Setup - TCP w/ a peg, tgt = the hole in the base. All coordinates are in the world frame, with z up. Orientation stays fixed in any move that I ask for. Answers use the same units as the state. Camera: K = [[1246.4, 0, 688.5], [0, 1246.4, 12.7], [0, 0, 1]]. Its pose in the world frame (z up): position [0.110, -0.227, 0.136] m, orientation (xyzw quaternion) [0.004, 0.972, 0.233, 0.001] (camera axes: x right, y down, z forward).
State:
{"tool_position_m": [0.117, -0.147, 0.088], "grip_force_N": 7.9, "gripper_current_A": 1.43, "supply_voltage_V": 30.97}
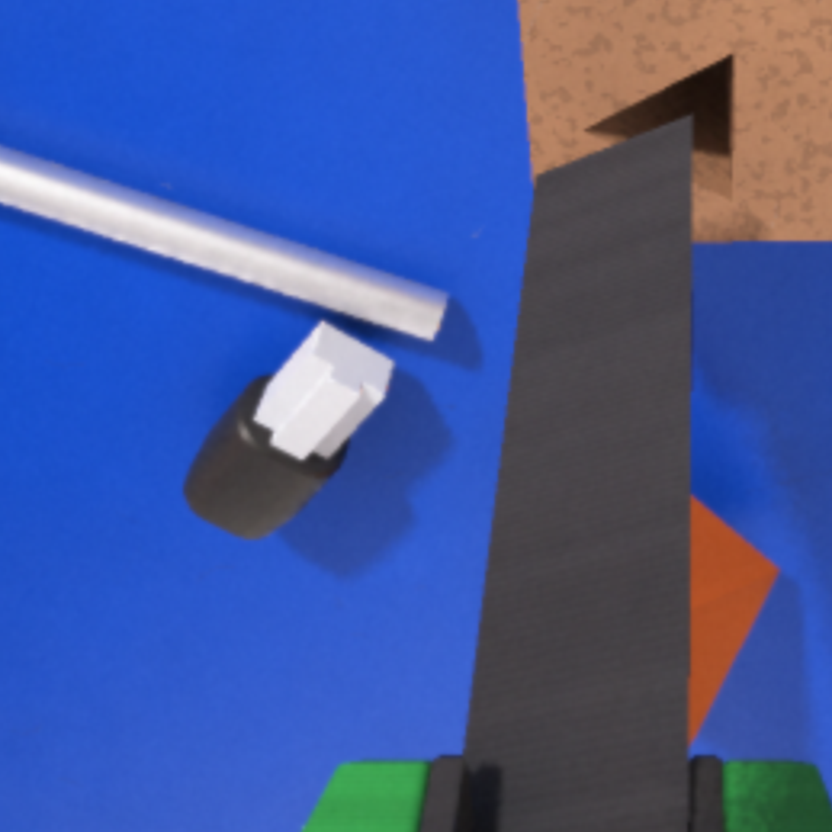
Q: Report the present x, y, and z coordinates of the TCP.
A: [0.117, -0.147, 0.088]

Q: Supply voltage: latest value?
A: 30.97 V

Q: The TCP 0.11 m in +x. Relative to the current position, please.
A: [0.110, 0.000, 0.000]
